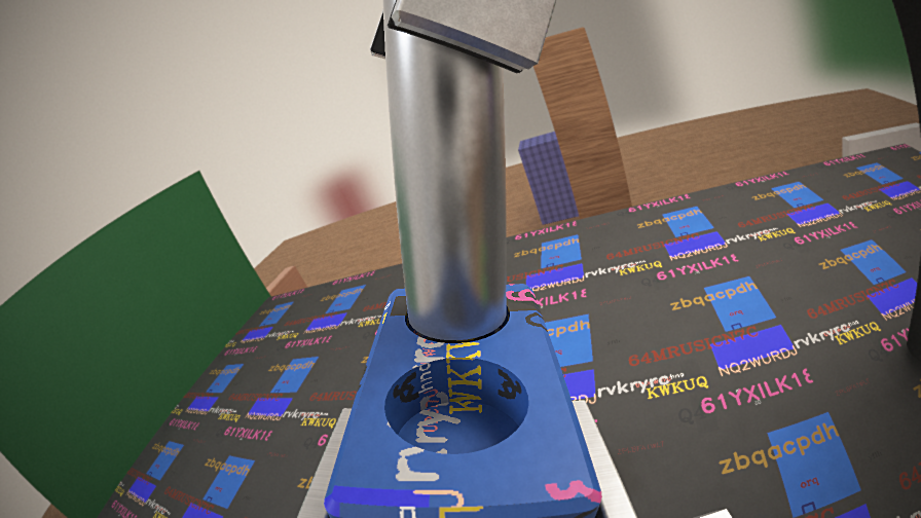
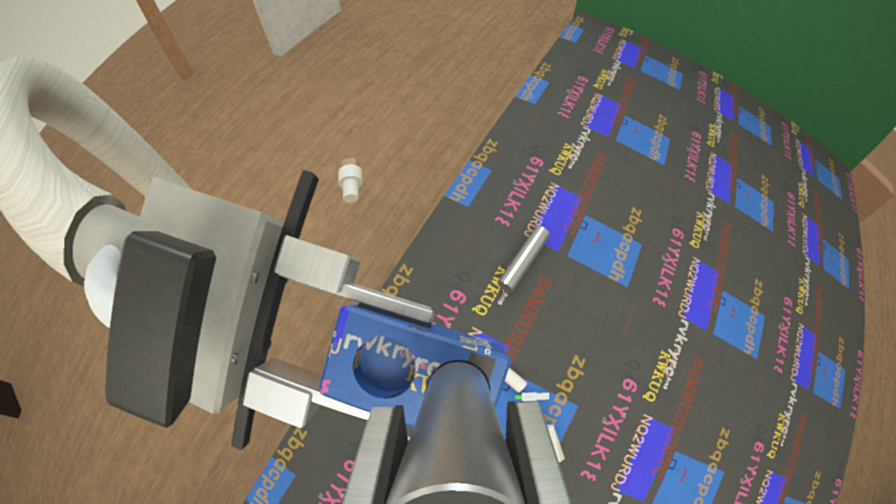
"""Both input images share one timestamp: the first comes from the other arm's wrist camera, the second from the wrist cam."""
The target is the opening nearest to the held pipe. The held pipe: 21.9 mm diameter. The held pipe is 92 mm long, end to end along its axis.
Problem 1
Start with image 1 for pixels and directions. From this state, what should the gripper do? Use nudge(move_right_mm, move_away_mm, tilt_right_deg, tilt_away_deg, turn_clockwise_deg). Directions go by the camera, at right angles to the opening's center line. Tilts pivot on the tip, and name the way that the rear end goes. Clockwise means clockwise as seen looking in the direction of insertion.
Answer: nudge(0.0, 0.0, 0, 0, 0)
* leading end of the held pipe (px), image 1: x=457, y=313
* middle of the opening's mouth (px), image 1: x=457, y=313
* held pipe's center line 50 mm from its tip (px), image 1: x=445, y=77
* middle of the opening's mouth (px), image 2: x=458, y=391
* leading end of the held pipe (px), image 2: x=458, y=391
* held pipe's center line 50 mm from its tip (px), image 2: x=457, y=442
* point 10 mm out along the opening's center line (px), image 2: x=458, y=398
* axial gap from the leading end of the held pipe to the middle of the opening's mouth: 0.1 mm
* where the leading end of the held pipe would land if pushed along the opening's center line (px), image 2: x=458, y=391
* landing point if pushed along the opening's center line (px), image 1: x=457, y=313
